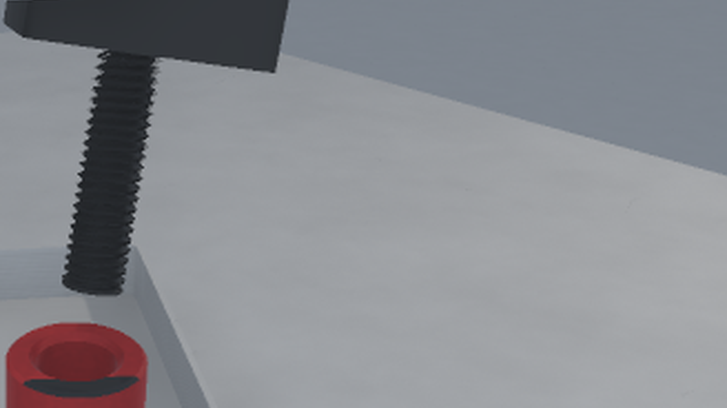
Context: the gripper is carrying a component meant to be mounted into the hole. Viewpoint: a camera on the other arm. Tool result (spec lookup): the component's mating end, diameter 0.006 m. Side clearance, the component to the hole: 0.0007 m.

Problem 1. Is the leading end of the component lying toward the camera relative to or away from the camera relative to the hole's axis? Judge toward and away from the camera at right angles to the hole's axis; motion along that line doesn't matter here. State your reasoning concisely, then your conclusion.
Tip at [92, 288], hole at [76, 355]
Gap along the axis ≈ 3.8 mm
Pushed straight in, it lands at [90, 323]
Its miss has a component of 32.4 px away from the camera
Scale that way ≈ 5.54 px/mm
Offset = 32.4 / 5.54 = 5.8 mm
Final answer: Away
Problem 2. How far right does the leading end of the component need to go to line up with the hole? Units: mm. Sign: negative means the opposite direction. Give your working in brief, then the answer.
Tip at [92, 288], hole at [76, 355]
Gap along the axis ≈ 3.8 mm
Pushed straight in, it lands at [90, 323]
Its miss has a component of 13.2 px right
Scale that way ≈ 10.79 px/mm
Offset = 13.2 / 10.79 = 1.2 mm
Final answer: -1.2
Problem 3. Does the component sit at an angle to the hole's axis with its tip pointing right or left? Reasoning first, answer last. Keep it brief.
Tip at [92, 288]
20 mm back along its center line: [127, 70]
If it were straight, that would be at [98, 82]
The difference has a component of 29.2 px right
At about 11.51 px/mm, that's 29.2 / 11.51 = 2.5 mm
Its tail end leans asin(2.5 / 20) = 7° that way, so its tip points left
Final answer: Left
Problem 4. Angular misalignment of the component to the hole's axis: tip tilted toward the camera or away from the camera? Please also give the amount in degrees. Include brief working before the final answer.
If it were straight, the component would be seen about 61° from end-on
It's seen about 78° from end-on
Its tail end leans 78 - 61 = 17° away from the camera, so its tip points toward the camera
Final answer: Toward, 17°
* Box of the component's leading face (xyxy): [61, 280, 122, 296]
